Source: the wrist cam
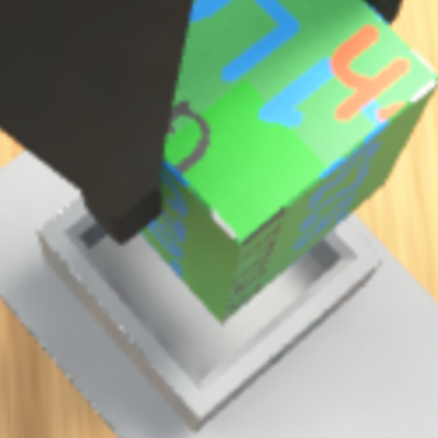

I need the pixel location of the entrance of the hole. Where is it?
(211, 245)
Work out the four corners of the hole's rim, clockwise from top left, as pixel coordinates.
(77, 233), (220, 120), (344, 256), (202, 377)
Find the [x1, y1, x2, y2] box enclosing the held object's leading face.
[79, 38, 380, 321]
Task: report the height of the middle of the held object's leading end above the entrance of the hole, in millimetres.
44.2
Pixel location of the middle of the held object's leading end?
(230, 173)
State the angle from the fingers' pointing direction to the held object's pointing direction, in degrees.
3
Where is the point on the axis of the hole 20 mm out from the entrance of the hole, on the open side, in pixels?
(218, 215)
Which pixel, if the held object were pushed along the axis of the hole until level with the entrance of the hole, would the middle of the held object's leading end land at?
(212, 247)
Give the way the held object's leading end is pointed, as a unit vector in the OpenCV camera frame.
[-0.15, 0.38, 0.91]
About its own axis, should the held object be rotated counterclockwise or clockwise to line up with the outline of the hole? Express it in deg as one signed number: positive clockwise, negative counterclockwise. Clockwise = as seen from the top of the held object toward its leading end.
0
